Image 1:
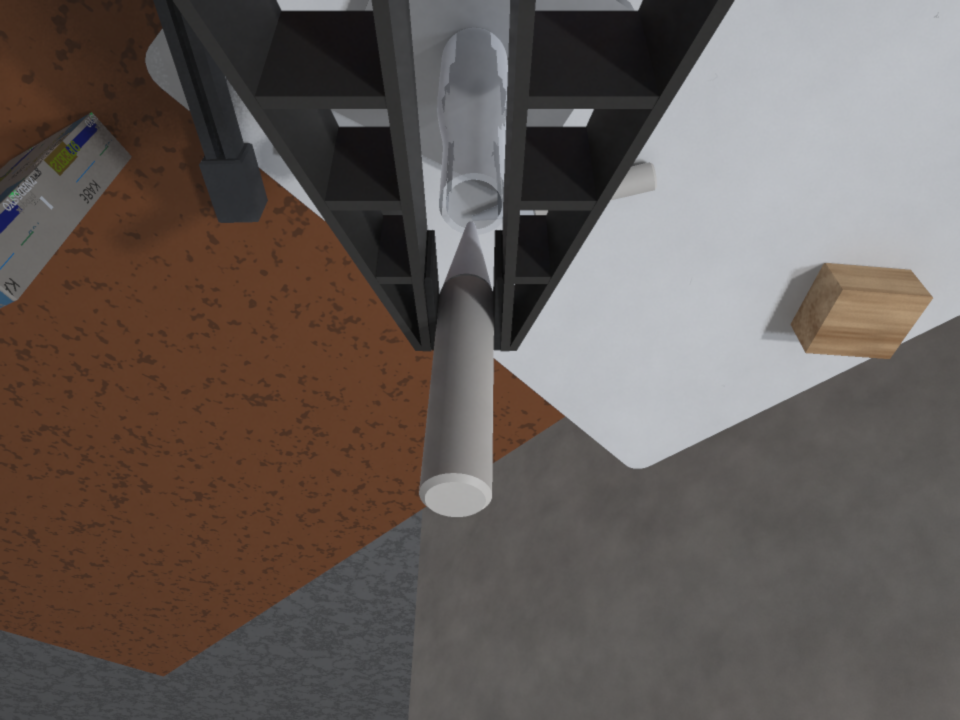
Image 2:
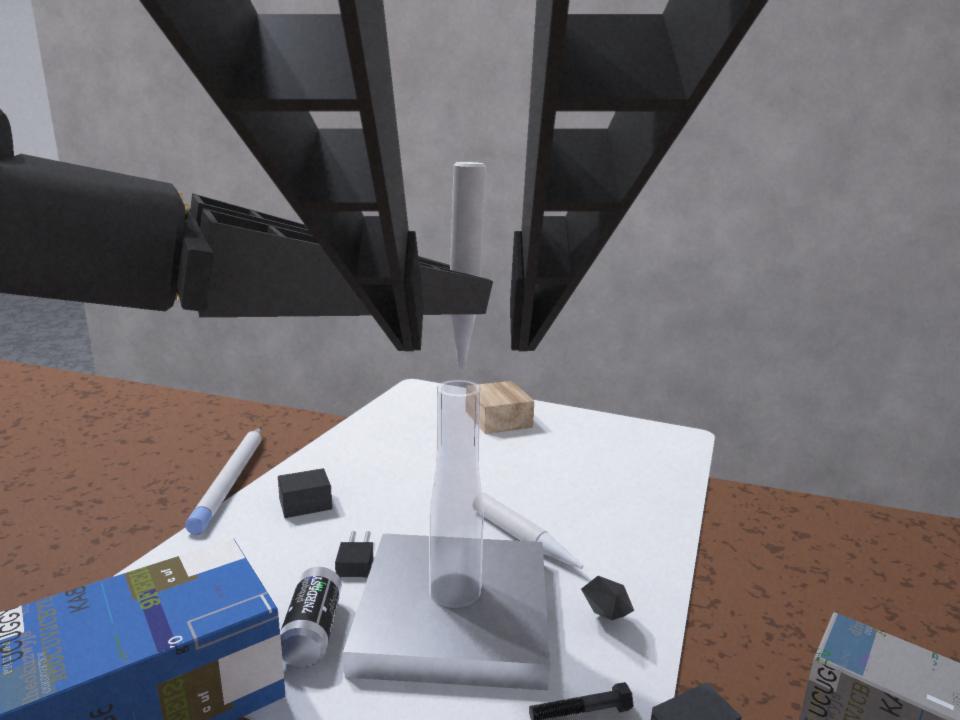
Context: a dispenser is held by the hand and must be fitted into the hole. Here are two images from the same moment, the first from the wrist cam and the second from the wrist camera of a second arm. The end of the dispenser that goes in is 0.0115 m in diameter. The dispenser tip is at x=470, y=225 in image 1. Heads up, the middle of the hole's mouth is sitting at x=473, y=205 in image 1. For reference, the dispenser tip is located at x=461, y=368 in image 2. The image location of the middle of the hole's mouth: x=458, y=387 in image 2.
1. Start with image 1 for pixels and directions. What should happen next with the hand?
It's lined up and straight, so push it straight in.
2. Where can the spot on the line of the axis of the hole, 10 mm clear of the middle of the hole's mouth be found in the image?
x=473, y=226
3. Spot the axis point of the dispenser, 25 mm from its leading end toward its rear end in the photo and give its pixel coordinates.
x=467, y=286
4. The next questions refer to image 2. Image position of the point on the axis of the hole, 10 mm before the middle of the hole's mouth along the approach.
x=459, y=365
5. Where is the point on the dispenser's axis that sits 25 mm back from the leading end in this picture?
x=463, y=310
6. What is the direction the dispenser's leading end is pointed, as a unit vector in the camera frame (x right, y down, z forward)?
[-0.05, 0.94, 0.35]
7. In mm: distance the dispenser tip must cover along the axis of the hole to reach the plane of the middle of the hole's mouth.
9 mm
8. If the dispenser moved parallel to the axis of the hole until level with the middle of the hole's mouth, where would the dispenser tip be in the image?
x=460, y=388
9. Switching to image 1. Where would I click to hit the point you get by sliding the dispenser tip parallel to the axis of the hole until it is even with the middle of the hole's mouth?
x=471, y=207
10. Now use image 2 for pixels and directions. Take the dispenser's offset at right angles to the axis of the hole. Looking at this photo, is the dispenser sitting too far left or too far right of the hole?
It's sitting too far right.
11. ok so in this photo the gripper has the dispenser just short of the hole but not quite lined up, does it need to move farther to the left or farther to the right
farther to the left
